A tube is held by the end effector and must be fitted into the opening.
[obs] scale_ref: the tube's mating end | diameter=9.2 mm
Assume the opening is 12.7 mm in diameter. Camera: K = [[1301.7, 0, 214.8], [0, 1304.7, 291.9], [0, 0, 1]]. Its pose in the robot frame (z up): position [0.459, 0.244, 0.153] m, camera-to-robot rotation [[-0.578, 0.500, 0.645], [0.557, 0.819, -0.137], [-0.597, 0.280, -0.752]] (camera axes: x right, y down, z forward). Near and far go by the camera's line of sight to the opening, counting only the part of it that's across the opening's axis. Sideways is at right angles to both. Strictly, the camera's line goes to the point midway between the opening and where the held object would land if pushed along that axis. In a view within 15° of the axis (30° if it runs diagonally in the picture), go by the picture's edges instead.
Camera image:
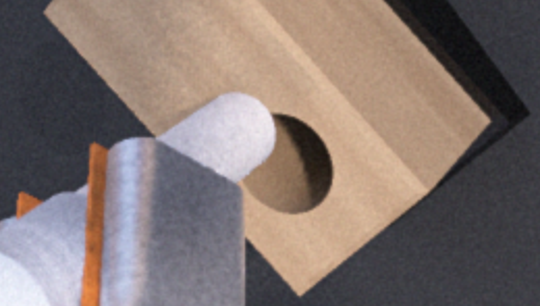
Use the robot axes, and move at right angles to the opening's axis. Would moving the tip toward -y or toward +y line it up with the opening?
+y
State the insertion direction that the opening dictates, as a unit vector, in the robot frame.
[0.00, -0.21, -0.98]
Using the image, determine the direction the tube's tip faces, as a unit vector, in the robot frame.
[0.03, -0.20, -0.98]
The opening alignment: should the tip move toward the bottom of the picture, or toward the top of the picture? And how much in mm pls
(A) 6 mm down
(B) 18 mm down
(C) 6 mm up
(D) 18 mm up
A
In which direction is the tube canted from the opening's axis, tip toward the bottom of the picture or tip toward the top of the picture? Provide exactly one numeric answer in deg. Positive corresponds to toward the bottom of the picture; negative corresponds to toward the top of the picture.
1
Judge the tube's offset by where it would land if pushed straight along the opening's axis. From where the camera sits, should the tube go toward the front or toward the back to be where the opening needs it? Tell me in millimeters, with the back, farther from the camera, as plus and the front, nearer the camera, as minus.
-1 mm
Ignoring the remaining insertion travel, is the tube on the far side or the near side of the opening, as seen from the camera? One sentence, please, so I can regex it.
It is on the far side.
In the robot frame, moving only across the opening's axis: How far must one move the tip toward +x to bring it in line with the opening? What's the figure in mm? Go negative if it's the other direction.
-1
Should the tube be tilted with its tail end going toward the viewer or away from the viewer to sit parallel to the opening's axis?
away
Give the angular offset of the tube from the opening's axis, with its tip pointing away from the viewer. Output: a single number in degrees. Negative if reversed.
2
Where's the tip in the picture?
[243, 127]
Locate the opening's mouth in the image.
[283, 164]
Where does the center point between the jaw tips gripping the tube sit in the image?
[116, 199]
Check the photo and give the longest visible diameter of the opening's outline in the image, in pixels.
108 px
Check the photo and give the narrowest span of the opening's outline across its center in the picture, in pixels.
89 px
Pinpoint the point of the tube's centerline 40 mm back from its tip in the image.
[56, 265]
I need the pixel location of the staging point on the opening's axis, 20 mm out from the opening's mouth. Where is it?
[203, 235]
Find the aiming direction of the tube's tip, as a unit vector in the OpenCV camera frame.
[0.45, -0.42, 0.78]
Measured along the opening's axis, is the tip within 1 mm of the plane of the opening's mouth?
yes
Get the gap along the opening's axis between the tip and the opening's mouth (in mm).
0 mm
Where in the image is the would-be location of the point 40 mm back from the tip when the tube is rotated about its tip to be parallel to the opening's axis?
[53, 276]
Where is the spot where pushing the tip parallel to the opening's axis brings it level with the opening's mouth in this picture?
[244, 126]
